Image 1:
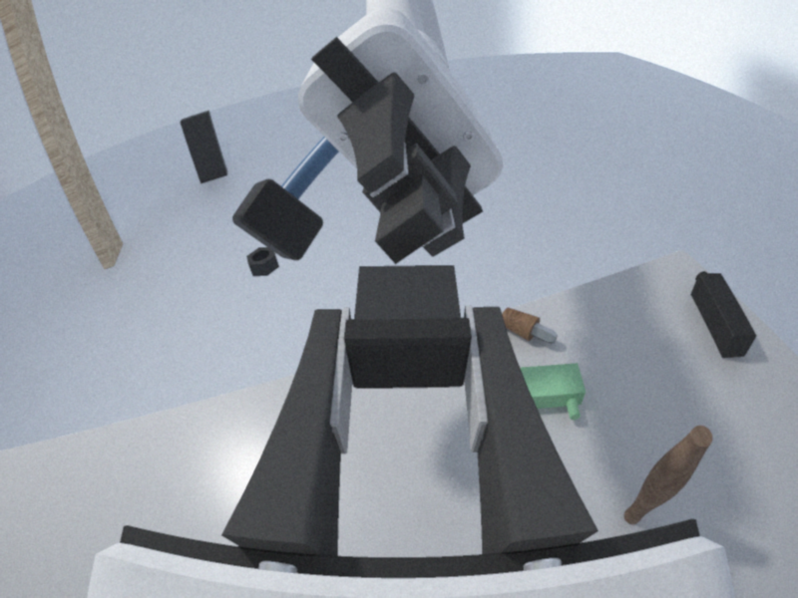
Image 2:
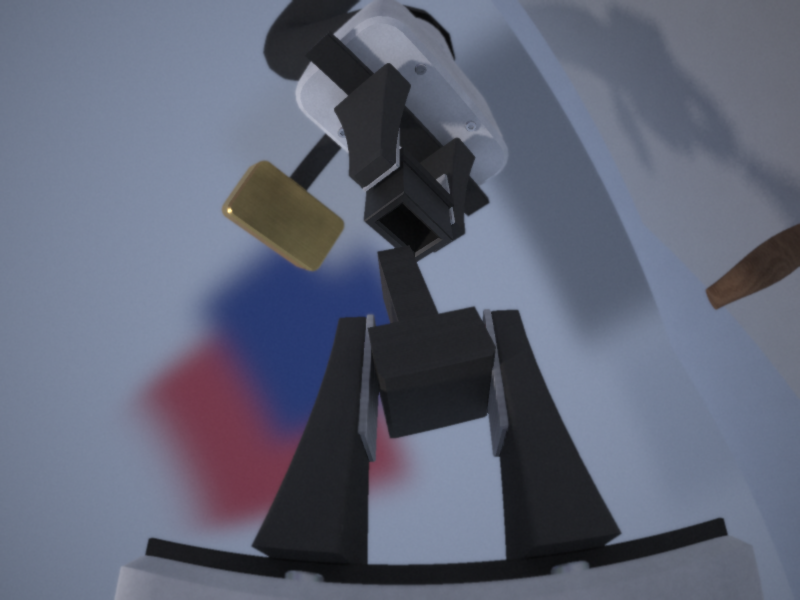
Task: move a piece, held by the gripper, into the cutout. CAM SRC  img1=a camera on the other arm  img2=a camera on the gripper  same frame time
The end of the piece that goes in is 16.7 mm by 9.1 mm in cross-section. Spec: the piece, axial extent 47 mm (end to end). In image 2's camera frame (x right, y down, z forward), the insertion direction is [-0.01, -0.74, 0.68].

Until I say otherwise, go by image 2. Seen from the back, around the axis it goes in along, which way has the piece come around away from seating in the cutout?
Clockwise

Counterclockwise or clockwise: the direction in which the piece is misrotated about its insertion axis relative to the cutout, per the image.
clockwise

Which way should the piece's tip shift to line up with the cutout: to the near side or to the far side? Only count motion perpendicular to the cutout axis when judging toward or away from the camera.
Near side

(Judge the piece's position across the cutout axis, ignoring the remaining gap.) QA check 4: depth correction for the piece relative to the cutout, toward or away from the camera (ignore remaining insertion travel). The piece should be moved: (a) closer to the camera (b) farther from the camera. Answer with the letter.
a

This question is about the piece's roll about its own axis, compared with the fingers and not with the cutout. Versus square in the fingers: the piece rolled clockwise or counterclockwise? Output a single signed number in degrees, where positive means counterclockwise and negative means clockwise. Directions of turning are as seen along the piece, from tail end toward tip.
0

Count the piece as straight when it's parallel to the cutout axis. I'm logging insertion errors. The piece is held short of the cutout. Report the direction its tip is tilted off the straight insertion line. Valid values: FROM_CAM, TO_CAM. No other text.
FROM_CAM

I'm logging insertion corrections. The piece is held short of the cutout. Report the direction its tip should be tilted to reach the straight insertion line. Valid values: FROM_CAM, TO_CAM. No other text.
TO_CAM

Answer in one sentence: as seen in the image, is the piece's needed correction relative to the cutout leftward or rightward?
Its needed correction is rightward.

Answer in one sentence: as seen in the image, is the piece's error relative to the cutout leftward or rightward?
Its error is leftward.

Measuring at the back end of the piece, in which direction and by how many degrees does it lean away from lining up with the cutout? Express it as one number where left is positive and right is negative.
-12°

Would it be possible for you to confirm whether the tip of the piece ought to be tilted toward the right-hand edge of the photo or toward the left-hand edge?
It ought to be tilted toward the right-hand edge.

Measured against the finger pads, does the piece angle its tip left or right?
Left

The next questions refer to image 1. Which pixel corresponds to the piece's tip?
[408, 237]

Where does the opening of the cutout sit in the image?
[407, 287]

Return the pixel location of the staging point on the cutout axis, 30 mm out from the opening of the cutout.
[405, 218]

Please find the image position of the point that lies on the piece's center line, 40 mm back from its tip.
[410, 191]

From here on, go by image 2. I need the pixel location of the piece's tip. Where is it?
[395, 272]

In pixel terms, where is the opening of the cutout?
[409, 231]

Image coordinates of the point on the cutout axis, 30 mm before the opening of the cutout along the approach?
[411, 305]

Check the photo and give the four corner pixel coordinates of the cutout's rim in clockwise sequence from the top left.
[378, 222], [402, 205], [438, 239], [415, 254]

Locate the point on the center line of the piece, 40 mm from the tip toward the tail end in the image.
[432, 377]

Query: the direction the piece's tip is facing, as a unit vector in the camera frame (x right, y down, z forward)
[-0.21, -0.62, 0.76]

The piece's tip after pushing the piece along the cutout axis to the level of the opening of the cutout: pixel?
[395, 242]

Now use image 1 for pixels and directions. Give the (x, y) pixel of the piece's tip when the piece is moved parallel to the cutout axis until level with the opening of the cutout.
[409, 269]
